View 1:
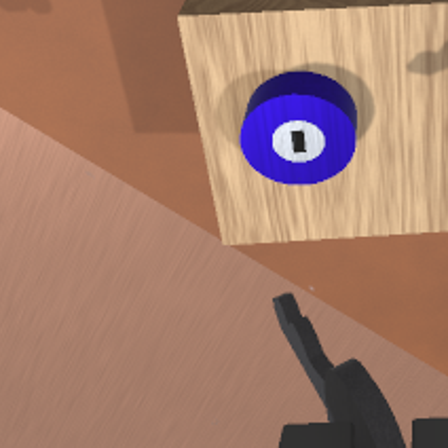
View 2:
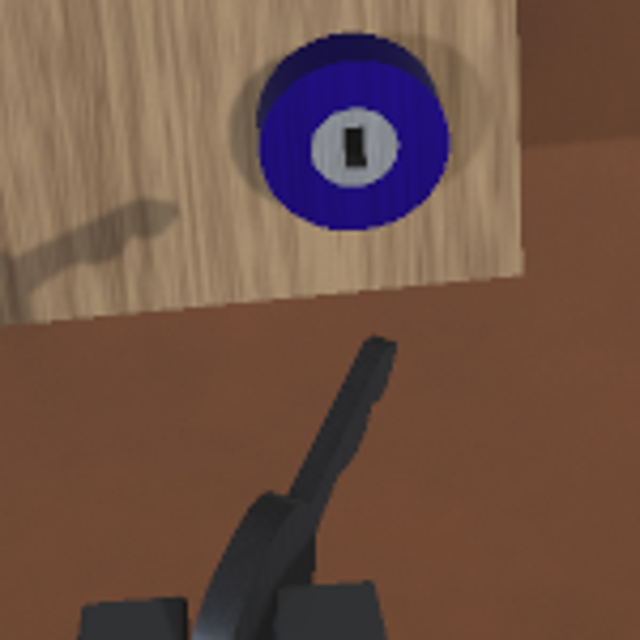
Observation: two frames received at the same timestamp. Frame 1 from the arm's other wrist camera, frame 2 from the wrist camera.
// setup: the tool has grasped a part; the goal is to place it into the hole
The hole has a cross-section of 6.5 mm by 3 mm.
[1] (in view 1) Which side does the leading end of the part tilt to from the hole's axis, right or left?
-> left
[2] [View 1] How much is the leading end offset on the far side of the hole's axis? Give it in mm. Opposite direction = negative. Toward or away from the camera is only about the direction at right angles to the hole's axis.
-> -0.6
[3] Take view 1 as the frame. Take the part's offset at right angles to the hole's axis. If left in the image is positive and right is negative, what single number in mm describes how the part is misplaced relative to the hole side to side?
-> -0.8 mm
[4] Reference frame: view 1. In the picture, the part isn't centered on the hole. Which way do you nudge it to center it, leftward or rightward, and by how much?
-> Leftward, 0.8 mm
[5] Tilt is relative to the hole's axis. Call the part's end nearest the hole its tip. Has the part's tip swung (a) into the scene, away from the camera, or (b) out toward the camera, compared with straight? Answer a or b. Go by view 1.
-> a
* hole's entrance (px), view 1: [298, 141]
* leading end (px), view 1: [280, 299]
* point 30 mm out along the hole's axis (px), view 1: [283, 247]
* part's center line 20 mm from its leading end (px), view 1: [327, 379]
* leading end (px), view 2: [385, 343]
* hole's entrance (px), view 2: [354, 147]
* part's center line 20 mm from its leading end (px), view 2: [311, 497]
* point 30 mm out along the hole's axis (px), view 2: [380, 276]
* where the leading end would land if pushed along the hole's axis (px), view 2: [348, 151]
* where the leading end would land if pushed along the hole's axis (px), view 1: [302, 139]
